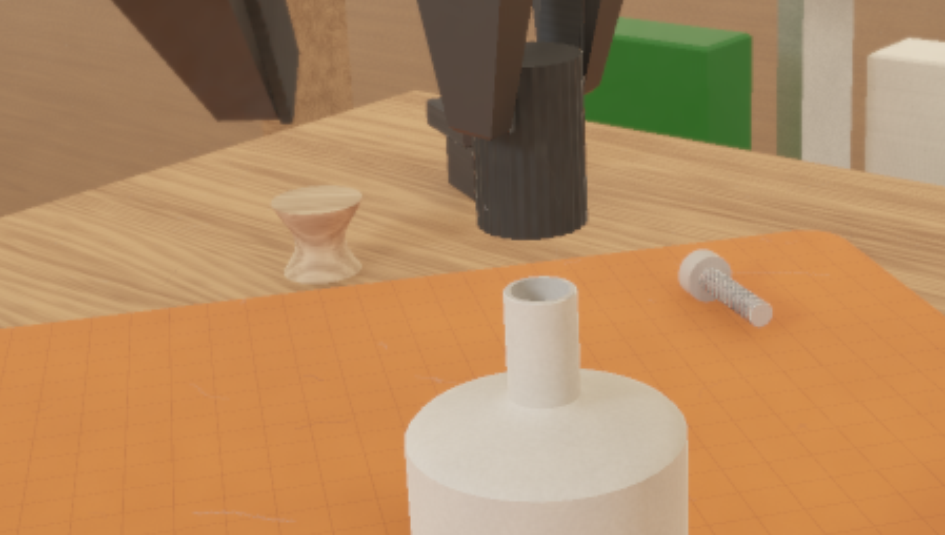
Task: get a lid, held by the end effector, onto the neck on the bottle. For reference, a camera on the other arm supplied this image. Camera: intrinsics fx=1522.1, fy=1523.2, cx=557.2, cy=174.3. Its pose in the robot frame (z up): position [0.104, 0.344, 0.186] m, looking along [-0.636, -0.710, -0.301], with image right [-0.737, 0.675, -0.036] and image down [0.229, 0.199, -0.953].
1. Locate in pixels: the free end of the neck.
(540, 289)
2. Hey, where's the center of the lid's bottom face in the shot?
(532, 221)
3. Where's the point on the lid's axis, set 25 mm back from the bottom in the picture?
(525, 55)
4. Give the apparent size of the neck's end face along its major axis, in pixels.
74 px
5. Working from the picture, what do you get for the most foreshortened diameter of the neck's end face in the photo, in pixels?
28 px
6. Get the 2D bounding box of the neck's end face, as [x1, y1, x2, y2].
[502, 275, 577, 303]
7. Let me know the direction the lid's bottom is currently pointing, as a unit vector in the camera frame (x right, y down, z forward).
[0.04, 0.95, 0.30]
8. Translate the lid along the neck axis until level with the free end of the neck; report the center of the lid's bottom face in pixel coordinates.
(535, 289)
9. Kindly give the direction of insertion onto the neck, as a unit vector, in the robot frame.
[0.00, 0.00, -1.00]
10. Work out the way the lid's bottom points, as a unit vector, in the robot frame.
[0.00, 0.00, -1.00]
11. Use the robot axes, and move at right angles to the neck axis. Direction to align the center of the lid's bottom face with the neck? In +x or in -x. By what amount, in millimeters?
-x, 0.5 mm
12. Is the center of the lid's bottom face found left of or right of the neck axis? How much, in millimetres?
left, 0.7 mm
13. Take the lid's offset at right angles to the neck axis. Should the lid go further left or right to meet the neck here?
right
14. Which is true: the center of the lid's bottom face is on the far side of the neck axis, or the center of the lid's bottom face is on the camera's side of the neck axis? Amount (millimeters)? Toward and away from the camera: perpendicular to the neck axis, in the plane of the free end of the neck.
far side, 0.1 mm
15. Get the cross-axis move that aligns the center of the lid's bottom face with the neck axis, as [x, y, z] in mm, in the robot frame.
[-0.5, 0.5, 0.0]
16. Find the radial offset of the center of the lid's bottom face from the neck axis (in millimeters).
0.7 mm
